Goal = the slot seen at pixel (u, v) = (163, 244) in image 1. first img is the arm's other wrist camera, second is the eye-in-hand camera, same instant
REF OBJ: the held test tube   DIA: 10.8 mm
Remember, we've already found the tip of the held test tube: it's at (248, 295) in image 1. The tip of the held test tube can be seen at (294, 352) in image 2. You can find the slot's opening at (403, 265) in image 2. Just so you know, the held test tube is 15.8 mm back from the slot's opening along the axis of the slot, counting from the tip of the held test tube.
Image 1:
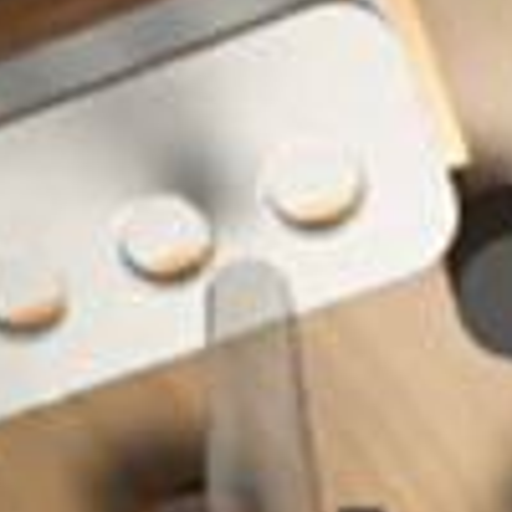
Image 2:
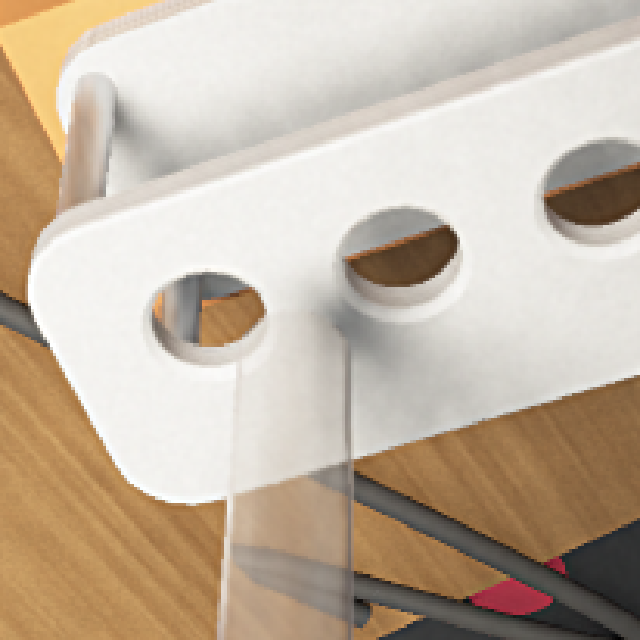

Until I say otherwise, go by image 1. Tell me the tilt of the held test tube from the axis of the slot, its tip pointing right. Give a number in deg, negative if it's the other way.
-2
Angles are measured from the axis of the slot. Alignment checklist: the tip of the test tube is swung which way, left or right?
left
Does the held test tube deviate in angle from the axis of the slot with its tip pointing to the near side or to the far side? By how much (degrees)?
near side, 1 deg
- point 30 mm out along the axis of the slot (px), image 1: (149, 339)
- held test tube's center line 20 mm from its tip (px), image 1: (254, 370)
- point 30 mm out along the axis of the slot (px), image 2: (423, 451)
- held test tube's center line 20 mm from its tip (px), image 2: (290, 483)
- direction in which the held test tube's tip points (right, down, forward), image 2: [0.04, -0.61, 0.79]
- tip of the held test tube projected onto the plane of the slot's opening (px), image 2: (291, 259)
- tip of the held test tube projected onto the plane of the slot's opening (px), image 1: (249, 248)
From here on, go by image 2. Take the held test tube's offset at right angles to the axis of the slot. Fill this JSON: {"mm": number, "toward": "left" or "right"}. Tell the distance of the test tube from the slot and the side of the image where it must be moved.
{"mm": 11, "toward": "right"}
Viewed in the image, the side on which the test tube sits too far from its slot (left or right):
Left
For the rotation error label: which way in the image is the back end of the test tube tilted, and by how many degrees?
Left, 2°
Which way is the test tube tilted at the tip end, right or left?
Right
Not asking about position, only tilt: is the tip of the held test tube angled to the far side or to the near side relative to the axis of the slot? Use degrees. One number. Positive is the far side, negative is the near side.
2
